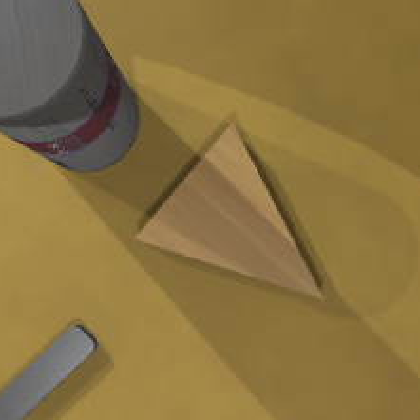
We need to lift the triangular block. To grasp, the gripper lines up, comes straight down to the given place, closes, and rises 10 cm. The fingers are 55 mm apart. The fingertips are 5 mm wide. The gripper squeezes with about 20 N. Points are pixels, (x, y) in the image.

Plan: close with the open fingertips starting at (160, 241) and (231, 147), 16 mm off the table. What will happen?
A finger hits the triangular block on the way in.
